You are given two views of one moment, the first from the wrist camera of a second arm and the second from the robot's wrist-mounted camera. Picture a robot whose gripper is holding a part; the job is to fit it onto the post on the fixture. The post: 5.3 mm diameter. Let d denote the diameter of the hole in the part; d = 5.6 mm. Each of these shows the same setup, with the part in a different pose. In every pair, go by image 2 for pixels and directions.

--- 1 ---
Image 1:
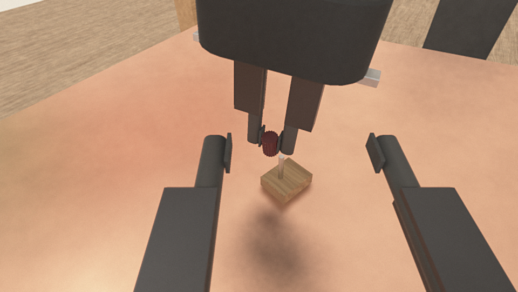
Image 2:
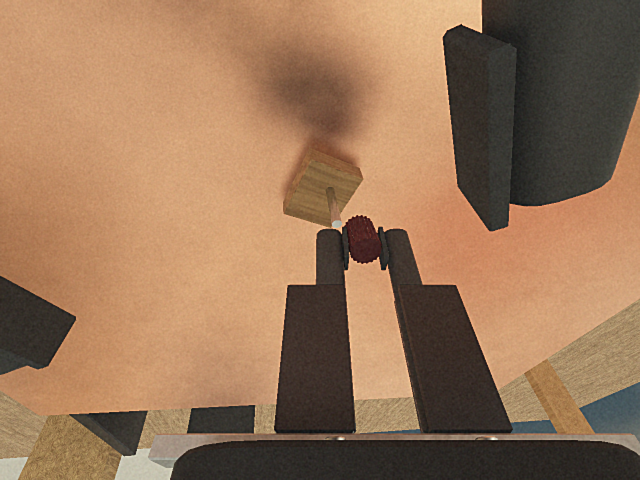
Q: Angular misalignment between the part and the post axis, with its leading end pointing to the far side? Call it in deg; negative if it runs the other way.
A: +9
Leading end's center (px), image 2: [358, 227]
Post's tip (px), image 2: [336, 224]
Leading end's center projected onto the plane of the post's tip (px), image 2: [356, 222]

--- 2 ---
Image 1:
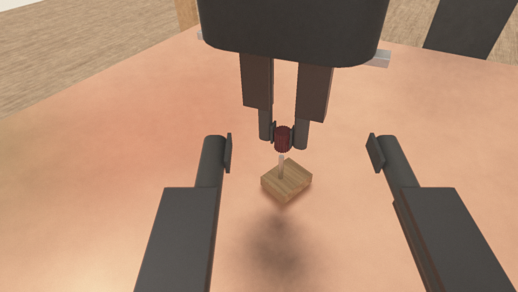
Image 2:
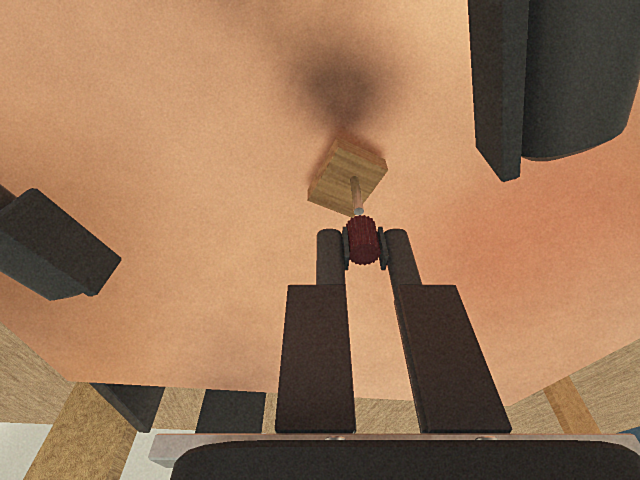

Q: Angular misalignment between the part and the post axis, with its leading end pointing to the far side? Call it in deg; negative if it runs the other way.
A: 0

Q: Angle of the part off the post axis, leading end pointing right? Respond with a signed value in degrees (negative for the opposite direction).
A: 0
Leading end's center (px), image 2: [360, 226]
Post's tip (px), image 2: [358, 211]
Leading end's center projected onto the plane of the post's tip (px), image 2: [358, 213]

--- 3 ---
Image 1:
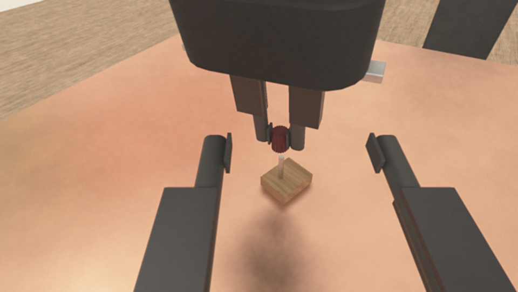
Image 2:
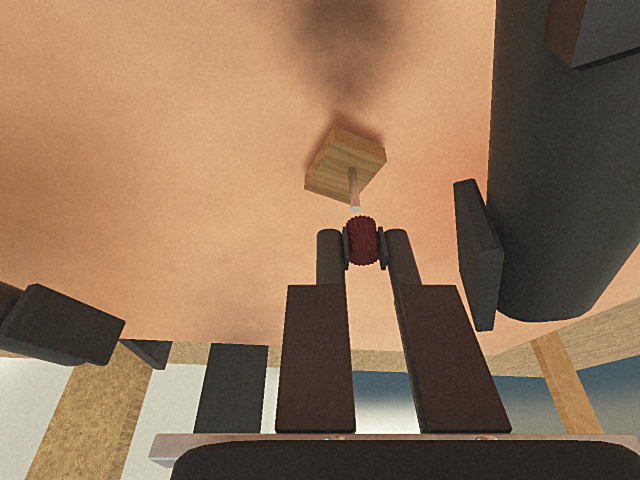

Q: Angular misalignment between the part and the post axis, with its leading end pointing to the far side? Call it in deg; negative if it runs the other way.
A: 0

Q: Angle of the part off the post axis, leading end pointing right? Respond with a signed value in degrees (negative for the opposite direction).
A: 0
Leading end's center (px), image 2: [360, 224]
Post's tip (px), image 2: [355, 209]
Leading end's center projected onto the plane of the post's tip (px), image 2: [358, 209]

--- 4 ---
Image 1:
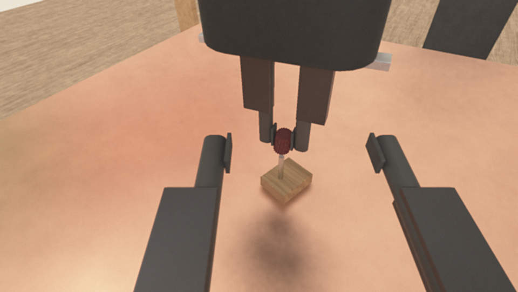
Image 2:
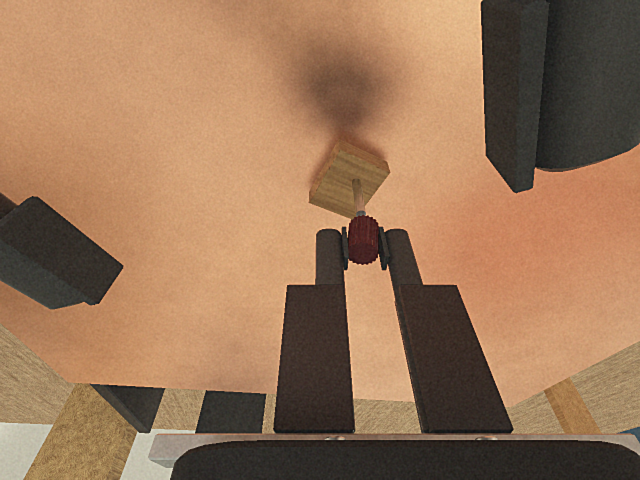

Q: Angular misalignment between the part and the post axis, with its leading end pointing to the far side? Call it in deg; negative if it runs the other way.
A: +3

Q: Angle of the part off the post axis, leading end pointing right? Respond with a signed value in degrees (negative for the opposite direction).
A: +8
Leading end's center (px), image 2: [363, 226]
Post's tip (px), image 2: [361, 214]
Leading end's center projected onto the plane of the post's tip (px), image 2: [362, 216]

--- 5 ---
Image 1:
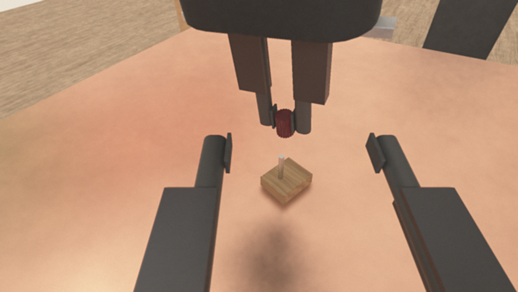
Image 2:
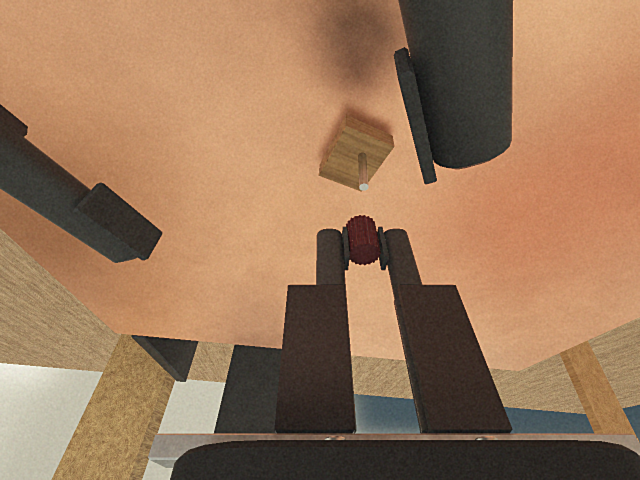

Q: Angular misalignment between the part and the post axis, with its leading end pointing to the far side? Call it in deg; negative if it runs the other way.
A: +6

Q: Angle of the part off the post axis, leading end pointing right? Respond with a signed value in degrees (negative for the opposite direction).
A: -4
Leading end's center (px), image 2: [360, 226]
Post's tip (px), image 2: [363, 187]
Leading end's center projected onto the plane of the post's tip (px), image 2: [358, 186]

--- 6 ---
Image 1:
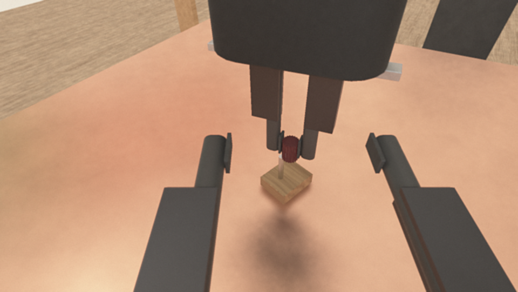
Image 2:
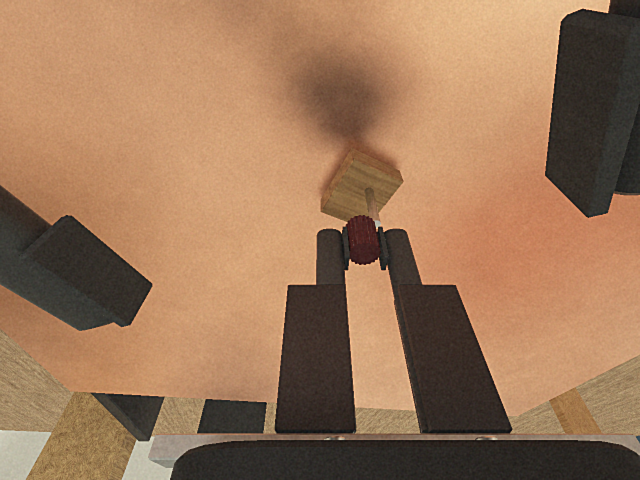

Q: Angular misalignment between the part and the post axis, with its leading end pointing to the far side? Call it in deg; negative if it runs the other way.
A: 0

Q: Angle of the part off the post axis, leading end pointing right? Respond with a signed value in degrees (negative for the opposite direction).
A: 0
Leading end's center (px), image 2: [360, 226]
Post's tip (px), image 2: [375, 224]
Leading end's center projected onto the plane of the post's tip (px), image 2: [359, 222]
